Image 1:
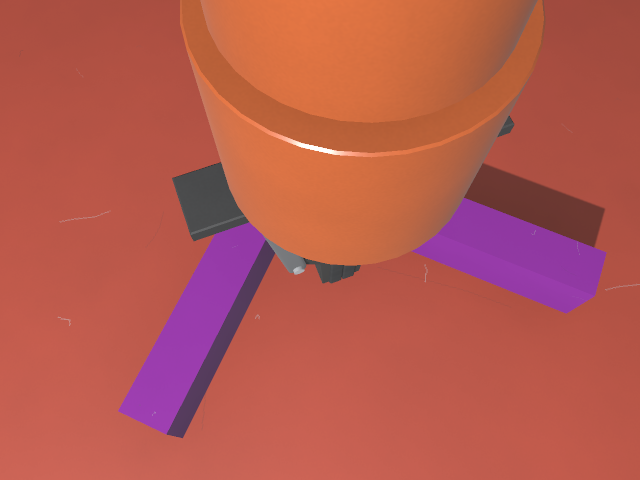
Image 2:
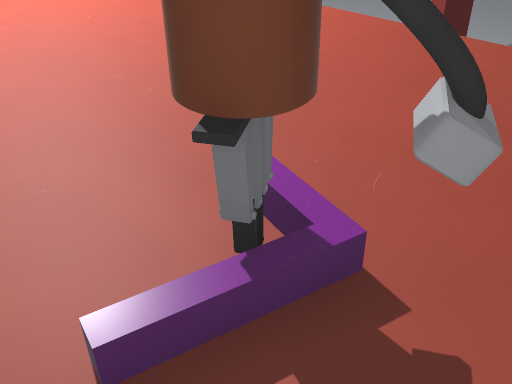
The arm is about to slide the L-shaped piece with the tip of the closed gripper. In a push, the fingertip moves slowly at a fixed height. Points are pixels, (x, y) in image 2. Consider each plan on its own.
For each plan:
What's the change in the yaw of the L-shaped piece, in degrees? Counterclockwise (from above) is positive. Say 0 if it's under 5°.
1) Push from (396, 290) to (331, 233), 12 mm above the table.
19
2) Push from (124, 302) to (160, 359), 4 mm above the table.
18
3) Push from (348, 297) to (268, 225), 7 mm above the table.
35
